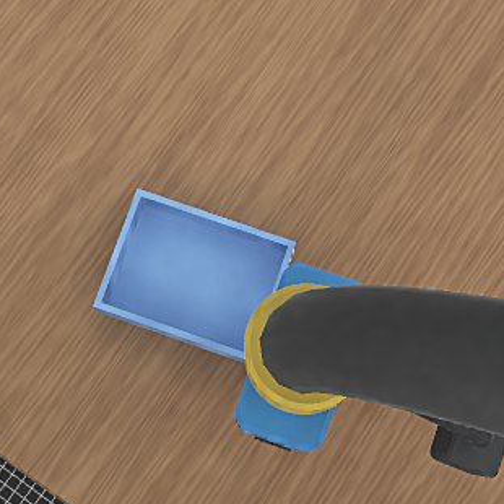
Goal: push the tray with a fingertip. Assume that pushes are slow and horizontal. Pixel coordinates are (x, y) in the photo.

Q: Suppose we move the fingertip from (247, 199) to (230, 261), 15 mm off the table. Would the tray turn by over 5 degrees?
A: Yes.
